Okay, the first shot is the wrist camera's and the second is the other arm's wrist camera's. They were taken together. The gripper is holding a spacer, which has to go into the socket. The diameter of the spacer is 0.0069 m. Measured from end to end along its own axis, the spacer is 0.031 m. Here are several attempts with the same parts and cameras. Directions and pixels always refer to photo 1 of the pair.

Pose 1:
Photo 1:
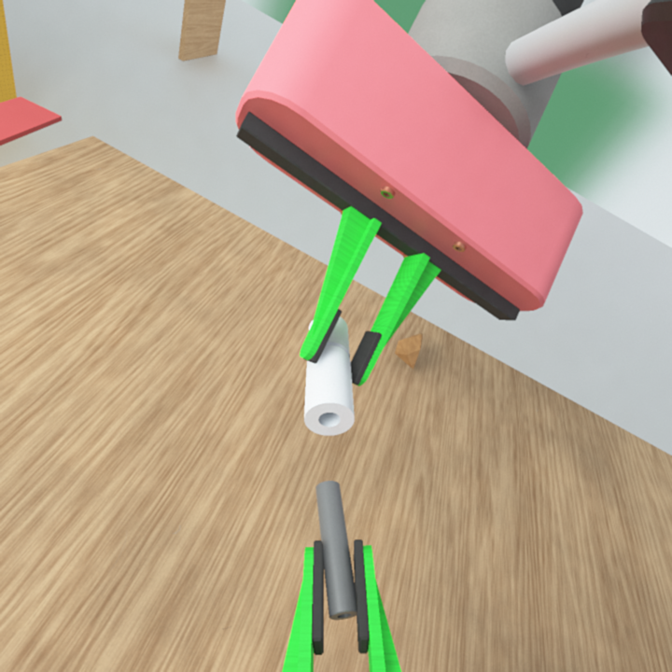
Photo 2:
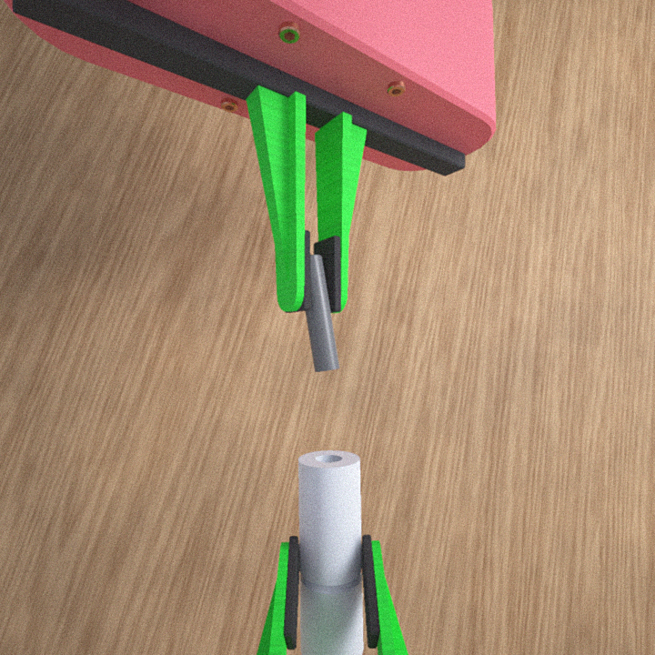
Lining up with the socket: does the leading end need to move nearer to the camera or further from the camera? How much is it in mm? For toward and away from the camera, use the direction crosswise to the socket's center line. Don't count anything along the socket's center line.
nearer, 1.2 mm
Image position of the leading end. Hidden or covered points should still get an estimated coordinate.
(327, 486)
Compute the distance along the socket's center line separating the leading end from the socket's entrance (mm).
23.4 mm

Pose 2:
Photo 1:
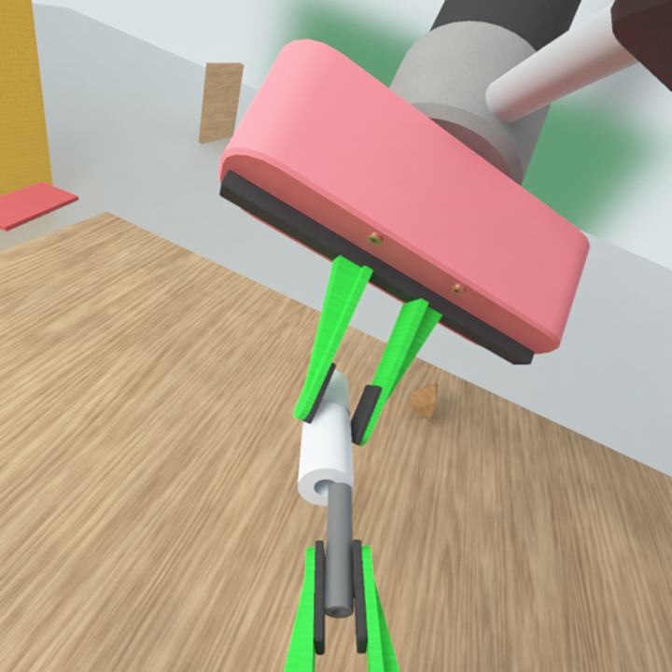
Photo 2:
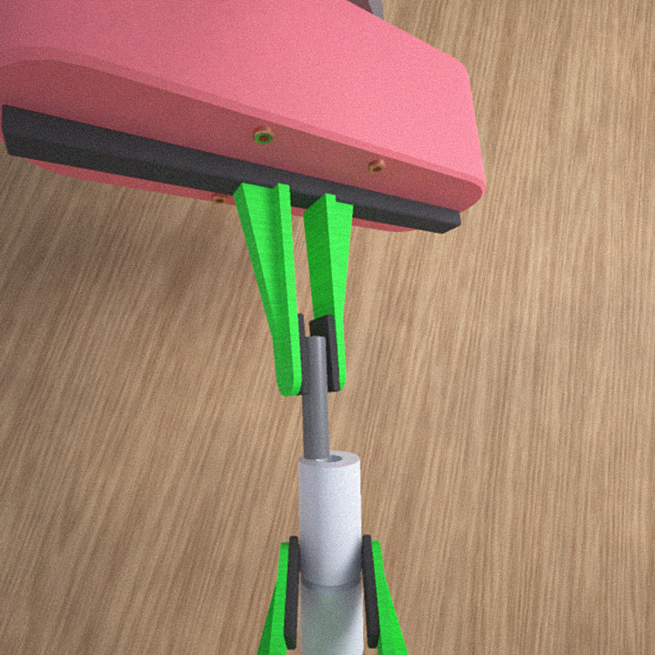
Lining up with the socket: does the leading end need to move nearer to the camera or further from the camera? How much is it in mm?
further, 0.5 mm
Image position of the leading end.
(340, 489)
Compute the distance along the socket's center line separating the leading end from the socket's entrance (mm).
1.1 mm

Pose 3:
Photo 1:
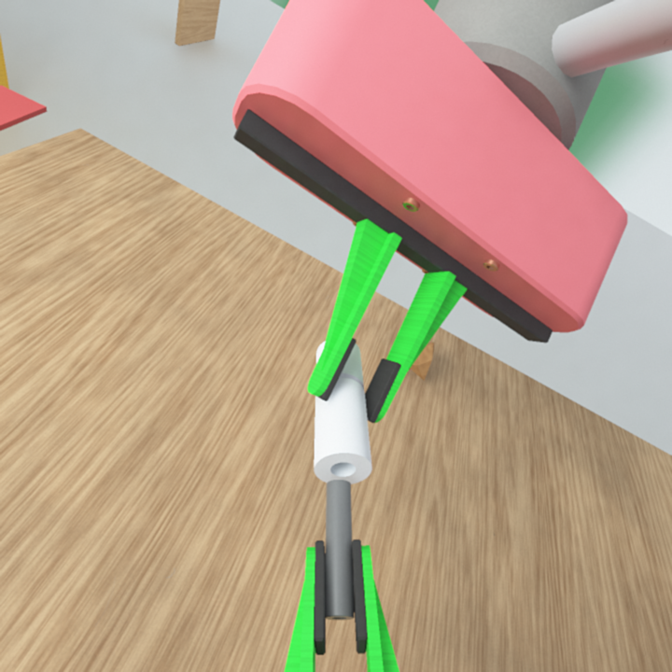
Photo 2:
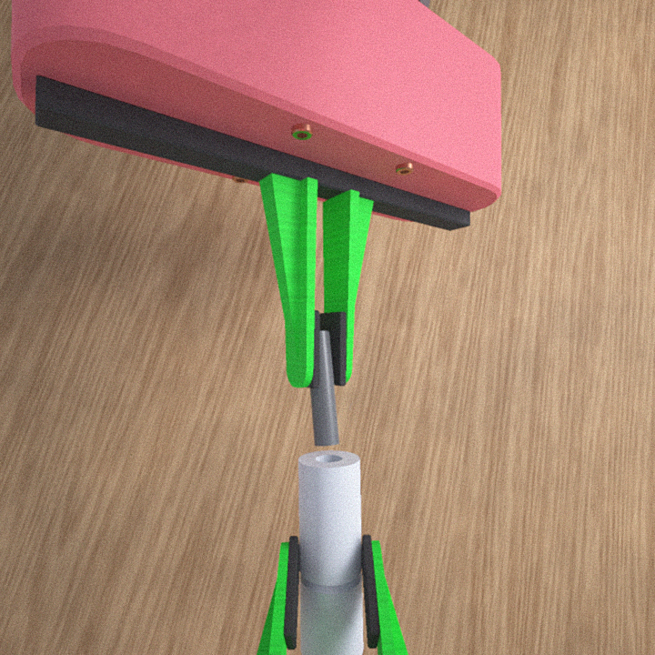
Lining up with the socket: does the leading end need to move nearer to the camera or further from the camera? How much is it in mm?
nearer, 2.7 mm
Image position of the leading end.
(338, 484)
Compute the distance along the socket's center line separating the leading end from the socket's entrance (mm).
2.9 mm
